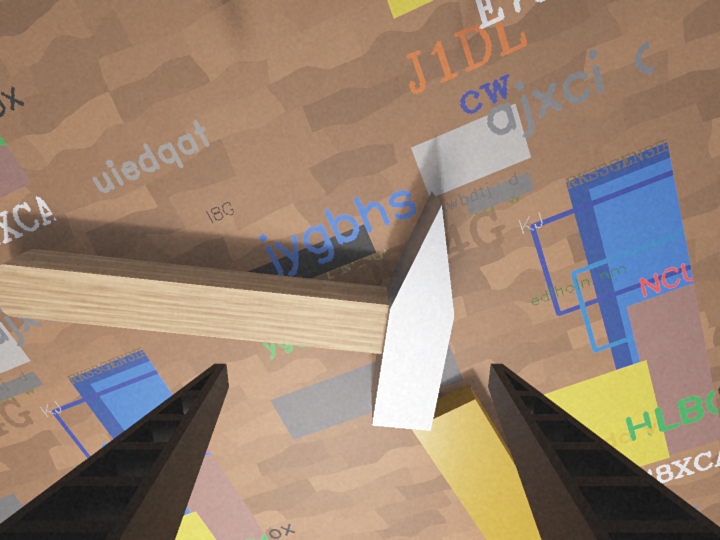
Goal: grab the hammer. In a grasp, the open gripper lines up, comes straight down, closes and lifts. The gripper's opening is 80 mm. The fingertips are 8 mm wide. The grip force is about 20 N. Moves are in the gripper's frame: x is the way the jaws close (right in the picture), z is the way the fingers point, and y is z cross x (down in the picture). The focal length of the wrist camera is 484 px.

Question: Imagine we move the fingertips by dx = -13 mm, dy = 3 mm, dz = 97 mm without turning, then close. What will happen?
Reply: A finger hits the hammer on the way in.

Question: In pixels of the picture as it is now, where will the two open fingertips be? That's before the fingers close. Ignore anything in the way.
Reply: (251, 271) and (412, 271)

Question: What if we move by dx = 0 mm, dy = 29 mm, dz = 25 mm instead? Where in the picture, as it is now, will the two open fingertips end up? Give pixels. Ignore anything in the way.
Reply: (251, 403) and (465, 404)

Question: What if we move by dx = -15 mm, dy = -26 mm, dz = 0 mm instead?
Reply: (167, 299) and (446, 299)

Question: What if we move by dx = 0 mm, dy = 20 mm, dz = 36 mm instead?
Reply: (255, 367) and (461, 367)

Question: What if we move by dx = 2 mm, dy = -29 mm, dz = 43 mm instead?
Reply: (256, 242) and (473, 242)

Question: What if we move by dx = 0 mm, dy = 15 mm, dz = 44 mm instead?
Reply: (259, 346) and (458, 346)

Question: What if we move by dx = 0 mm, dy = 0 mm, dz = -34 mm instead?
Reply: (192, 453) and (524, 453)
